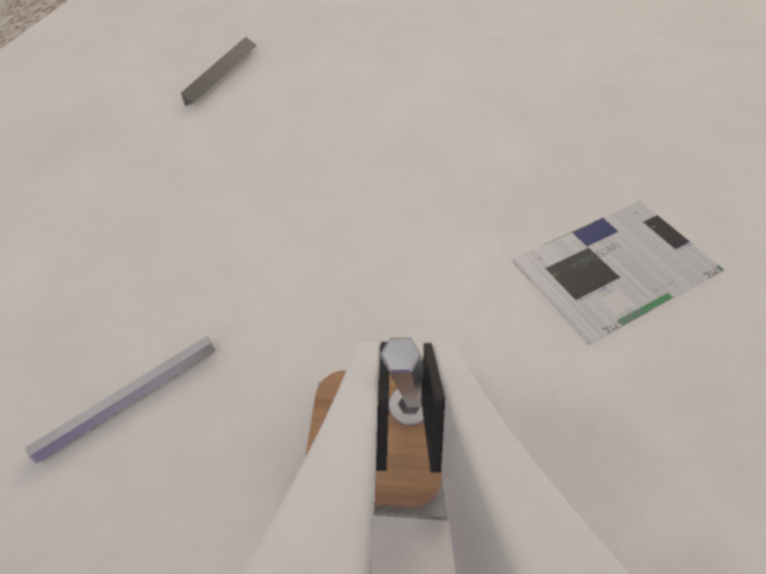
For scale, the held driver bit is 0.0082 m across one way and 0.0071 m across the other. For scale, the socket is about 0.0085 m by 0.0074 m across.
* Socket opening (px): (409, 404)
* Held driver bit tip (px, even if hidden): (414, 396)
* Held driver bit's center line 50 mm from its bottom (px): (406, 372)
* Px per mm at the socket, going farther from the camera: 2.7
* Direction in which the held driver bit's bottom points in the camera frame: [0.09, 0.32, 0.94]
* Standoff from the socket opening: 9.1 mm
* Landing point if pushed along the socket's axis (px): (412, 407)
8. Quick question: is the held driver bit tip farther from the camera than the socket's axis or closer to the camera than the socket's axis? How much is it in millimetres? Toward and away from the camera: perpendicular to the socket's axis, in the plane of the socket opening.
Closer, 1.2 mm
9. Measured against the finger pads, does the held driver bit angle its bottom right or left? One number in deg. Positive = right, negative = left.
5
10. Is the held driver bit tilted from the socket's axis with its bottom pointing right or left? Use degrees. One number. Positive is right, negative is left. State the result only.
3
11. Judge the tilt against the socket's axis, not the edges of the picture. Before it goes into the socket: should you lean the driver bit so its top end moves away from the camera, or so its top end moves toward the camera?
away
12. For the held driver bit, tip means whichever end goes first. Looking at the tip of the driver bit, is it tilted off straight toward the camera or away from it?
Away
